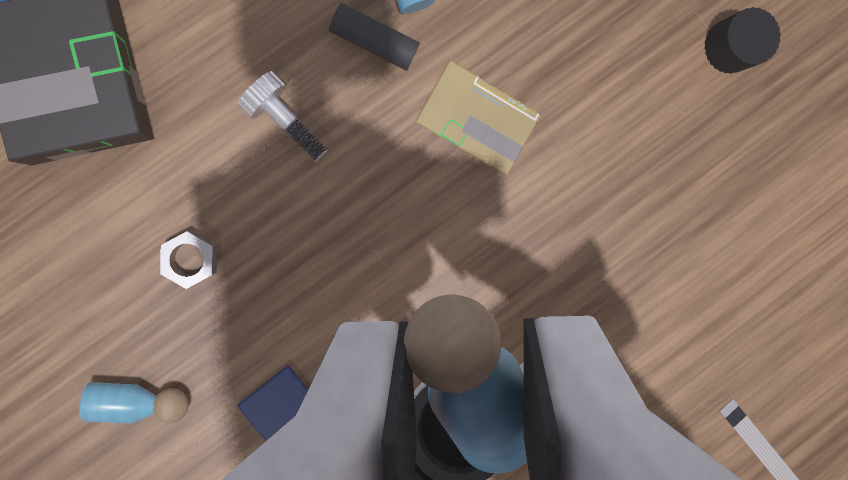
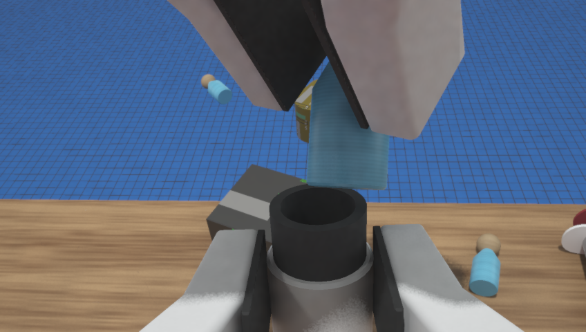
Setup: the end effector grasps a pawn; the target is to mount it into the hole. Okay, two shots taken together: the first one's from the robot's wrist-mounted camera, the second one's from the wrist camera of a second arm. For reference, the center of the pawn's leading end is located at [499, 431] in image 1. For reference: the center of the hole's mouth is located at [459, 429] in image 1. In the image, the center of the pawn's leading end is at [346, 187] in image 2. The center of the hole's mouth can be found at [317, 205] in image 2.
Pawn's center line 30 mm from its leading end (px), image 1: [455, 348]
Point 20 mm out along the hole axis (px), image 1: [457, 438]
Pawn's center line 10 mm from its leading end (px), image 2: [349, 134]
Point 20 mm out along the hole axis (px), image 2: [314, 109]
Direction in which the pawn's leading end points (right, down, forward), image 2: [-0.06, 1.00, -0.05]
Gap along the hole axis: 5.9 mm
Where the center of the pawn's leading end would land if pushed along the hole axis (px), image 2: [346, 215]
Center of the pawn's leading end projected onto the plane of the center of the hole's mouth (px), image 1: [497, 429]
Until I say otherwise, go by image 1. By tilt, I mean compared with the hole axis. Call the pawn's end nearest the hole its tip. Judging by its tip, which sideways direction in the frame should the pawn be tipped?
Left
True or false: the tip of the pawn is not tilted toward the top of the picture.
True
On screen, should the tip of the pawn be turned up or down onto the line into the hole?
up
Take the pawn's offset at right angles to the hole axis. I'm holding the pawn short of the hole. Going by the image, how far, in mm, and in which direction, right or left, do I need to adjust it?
6.9 mm, left
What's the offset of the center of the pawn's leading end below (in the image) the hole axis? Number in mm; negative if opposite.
-0.2
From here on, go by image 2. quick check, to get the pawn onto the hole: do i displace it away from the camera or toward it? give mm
away from the camera, 4.1 mm
